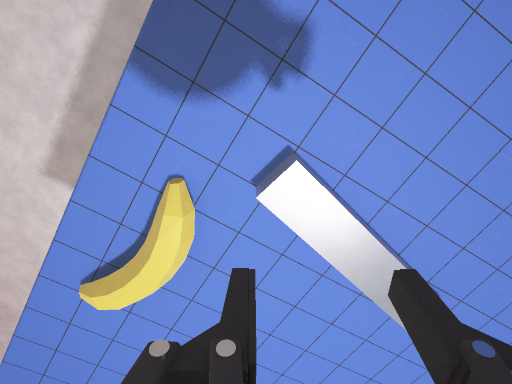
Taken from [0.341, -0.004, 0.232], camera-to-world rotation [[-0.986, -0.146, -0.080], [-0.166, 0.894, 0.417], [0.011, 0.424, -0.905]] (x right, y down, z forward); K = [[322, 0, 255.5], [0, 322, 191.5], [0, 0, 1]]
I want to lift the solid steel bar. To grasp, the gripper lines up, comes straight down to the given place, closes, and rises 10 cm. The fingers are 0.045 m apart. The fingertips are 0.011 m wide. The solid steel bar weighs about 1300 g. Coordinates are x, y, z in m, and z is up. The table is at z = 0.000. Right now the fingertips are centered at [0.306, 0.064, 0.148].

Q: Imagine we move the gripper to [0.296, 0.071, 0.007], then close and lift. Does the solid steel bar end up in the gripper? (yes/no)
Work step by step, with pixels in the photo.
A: Open fingertips: [266, 161] and [327, 162]
Their height above the table: 0.007 m
Way in: clear.
The fingers overlap it by 0.012 m from their tips.
They meet a corner or a slope.
That's too steep for friction to hold.
Answer: no
